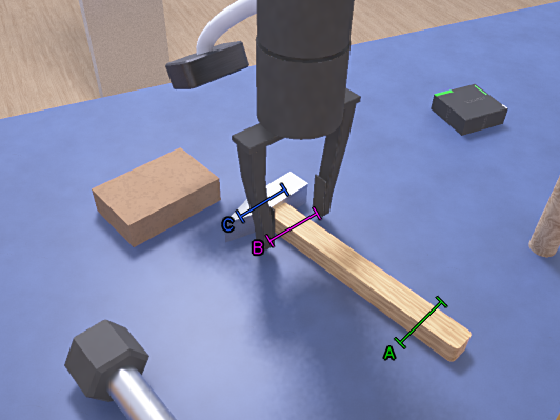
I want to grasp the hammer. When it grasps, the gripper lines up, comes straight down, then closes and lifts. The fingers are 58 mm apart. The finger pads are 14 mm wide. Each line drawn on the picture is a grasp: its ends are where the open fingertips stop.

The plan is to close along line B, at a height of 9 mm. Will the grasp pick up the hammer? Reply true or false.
true
